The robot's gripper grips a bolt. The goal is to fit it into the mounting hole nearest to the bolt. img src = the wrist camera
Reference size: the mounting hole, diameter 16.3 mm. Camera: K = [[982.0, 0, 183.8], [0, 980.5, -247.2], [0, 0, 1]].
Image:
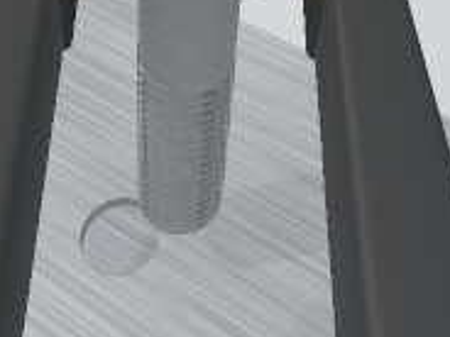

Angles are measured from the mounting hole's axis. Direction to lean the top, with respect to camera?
Away from the camera.
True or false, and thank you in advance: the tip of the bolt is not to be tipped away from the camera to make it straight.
True
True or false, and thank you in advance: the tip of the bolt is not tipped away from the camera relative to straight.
False
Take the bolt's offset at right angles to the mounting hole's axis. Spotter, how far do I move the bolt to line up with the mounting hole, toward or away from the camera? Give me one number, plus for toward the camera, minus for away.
-6 mm
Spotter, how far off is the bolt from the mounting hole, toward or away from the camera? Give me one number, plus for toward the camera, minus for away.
+6 mm
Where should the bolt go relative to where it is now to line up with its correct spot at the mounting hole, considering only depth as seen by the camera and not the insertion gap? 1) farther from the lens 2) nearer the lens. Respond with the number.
1
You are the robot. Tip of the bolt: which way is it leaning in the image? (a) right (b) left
b
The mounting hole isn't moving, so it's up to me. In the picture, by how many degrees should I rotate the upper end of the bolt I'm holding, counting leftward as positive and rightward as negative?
6°
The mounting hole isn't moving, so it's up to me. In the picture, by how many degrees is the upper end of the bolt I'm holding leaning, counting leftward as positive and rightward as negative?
-6°
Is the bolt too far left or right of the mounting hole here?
right
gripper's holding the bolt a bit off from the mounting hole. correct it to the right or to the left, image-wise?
to the left
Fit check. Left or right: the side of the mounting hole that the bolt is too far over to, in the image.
Right
